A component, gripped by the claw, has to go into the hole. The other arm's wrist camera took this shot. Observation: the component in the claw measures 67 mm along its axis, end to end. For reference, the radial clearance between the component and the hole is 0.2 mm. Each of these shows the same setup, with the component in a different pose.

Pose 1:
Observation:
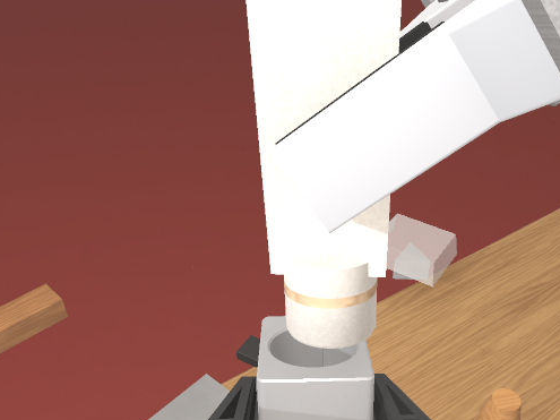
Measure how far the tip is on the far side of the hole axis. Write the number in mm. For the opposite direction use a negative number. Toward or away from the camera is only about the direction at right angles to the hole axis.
-4
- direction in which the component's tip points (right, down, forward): [0.03, 0.91, 0.41]

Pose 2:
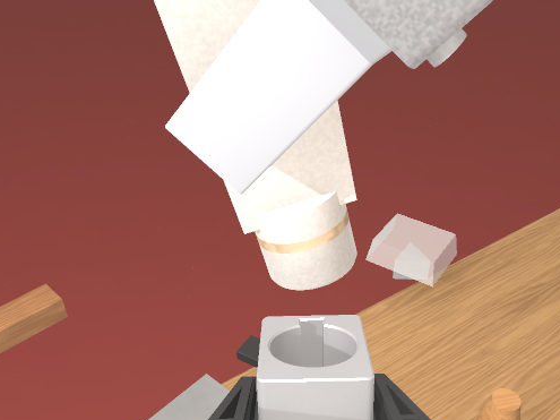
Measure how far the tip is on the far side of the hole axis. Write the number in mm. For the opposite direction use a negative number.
0
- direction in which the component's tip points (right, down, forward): [0.25, 0.81, 0.53]

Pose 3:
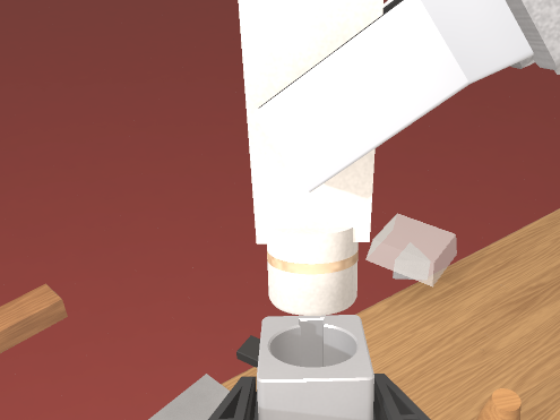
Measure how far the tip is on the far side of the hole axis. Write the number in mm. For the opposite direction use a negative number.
0
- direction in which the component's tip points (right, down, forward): [0.02, 0.93, 0.37]

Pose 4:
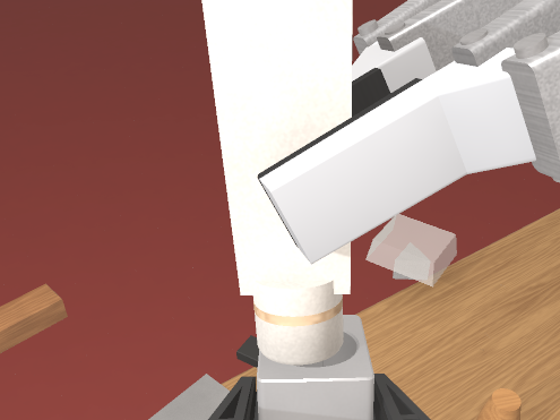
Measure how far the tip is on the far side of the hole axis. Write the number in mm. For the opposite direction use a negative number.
-1
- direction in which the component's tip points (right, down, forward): [0.05, 0.92, 0.38]

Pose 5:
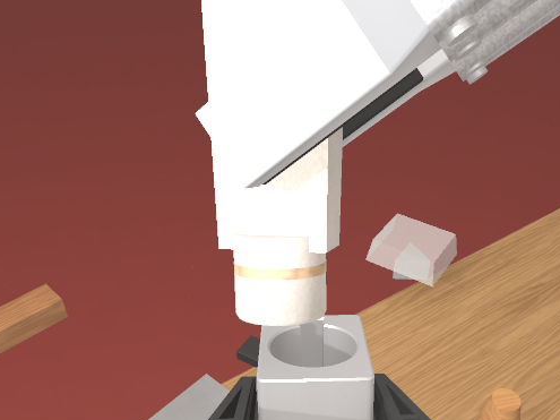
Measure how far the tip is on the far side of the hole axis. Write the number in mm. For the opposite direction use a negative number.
-4
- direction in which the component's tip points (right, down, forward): [0.01, 0.98, 0.20]
